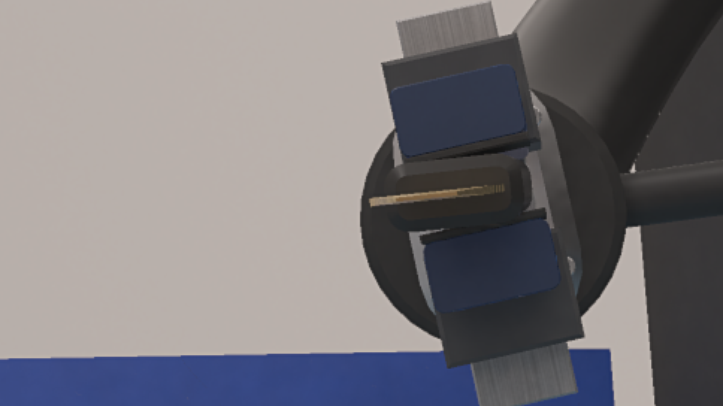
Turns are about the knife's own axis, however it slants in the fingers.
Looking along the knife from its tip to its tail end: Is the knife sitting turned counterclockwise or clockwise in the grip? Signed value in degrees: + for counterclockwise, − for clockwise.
-6.7
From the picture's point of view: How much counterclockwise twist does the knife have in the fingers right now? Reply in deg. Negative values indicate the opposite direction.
-6.7
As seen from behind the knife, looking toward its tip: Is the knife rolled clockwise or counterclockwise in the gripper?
counterclockwise
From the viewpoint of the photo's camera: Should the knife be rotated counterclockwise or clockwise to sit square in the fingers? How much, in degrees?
counterclockwise, 6.7 degrees
